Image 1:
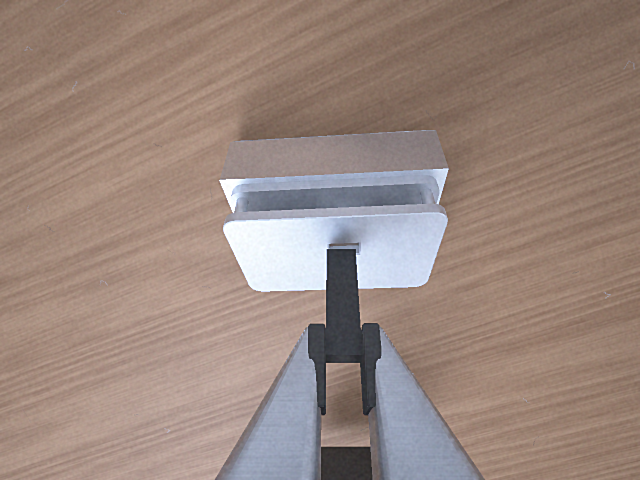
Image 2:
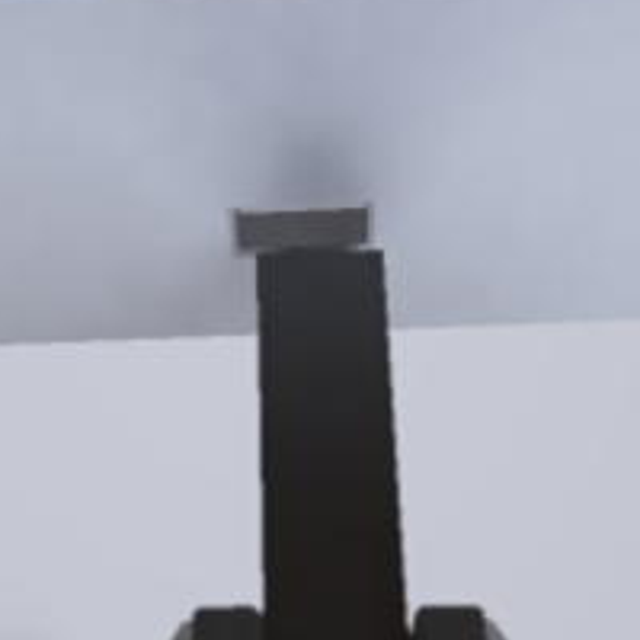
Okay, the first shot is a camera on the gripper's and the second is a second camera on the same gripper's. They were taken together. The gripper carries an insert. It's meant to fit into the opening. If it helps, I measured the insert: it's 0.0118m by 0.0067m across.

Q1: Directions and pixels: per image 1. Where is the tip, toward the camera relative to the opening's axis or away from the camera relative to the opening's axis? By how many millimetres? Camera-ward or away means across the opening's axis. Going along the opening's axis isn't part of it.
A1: Toward, 1 mm
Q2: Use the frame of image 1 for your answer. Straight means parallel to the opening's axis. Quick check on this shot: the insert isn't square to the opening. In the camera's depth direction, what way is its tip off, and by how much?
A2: Away from the camera, 3°
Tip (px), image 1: (340, 254)
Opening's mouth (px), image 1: (344, 249)
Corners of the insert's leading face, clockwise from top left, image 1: (326, 248), (355, 249), (354, 259), (326, 259)
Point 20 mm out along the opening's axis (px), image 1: (345, 291)
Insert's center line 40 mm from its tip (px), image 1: (343, 346)
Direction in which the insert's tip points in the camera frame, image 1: [0.02, -0.76, 0.65]
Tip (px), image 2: (318, 268)
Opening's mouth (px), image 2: (301, 230)
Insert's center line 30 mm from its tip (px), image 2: (331, 580)
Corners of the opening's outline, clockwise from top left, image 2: (231, 211), (368, 204), (368, 248), (238, 254)
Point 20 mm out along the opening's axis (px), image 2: (307, 421)
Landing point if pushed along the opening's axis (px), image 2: (317, 238)
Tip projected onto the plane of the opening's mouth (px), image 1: (340, 247)
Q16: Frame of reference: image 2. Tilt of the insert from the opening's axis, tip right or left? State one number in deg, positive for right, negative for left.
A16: 0
